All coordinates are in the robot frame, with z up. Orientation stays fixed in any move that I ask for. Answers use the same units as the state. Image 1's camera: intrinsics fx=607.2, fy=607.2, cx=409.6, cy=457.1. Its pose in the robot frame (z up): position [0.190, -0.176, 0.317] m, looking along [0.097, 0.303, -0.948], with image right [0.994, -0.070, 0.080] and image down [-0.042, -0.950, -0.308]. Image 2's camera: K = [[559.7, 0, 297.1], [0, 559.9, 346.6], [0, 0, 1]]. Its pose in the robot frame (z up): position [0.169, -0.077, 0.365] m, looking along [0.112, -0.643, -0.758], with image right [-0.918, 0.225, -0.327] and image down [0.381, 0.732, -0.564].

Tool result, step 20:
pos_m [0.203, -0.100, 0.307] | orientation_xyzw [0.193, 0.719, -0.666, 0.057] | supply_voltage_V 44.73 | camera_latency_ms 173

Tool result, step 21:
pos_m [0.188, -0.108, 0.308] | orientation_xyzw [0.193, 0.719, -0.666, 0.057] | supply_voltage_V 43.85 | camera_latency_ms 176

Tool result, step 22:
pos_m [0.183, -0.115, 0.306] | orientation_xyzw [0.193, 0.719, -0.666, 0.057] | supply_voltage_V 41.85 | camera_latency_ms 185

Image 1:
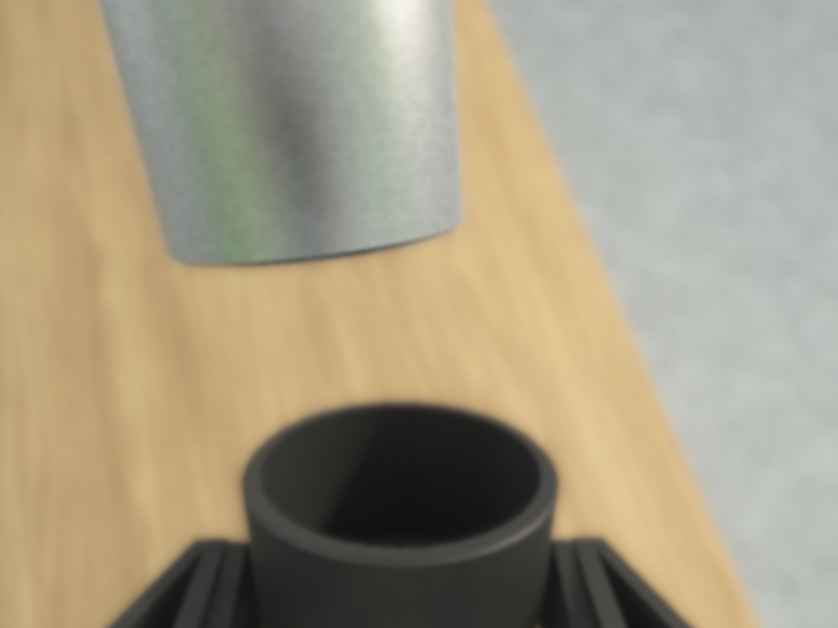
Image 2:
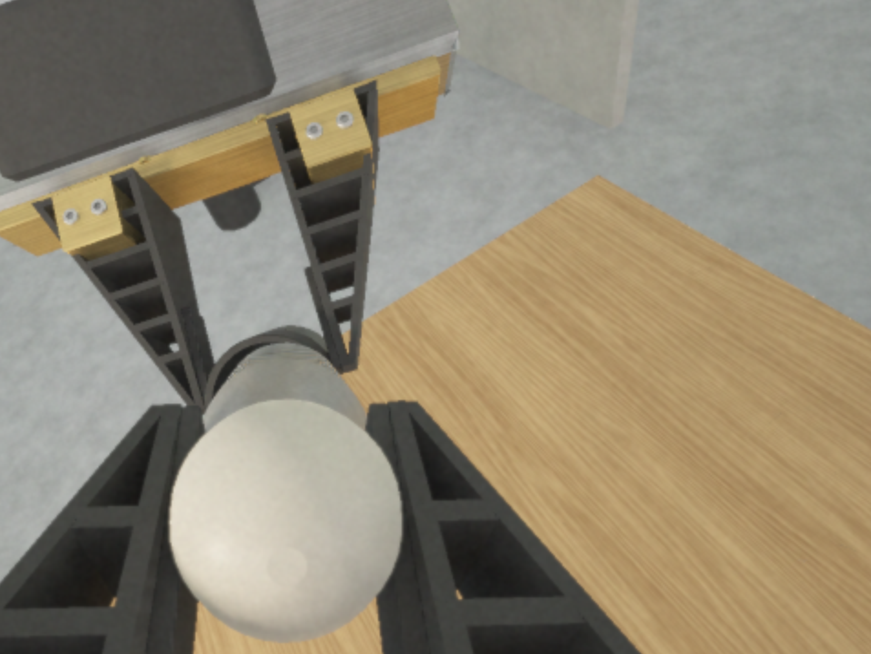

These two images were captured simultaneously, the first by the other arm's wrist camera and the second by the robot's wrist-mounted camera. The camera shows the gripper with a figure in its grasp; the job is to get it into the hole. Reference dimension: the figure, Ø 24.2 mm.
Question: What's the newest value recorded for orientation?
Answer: [0.193, 0.719, -0.666, 0.057]

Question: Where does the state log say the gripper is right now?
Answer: [0.183, -0.115, 0.306]

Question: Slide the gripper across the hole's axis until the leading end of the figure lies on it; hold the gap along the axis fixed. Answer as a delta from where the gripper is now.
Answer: [0.007, 0.001, -0.001]

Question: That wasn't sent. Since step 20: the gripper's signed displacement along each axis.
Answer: [-0.020, -0.015, -0.001]
